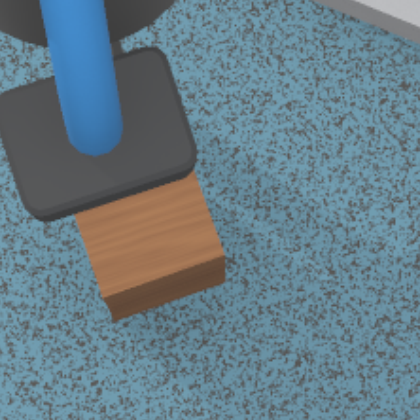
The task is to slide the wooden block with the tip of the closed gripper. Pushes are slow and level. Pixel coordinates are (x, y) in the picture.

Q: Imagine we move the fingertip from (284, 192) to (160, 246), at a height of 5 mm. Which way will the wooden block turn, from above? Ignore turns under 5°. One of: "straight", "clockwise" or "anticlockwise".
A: straight

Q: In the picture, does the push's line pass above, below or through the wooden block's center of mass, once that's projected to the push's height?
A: Through it

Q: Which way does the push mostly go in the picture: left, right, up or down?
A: left
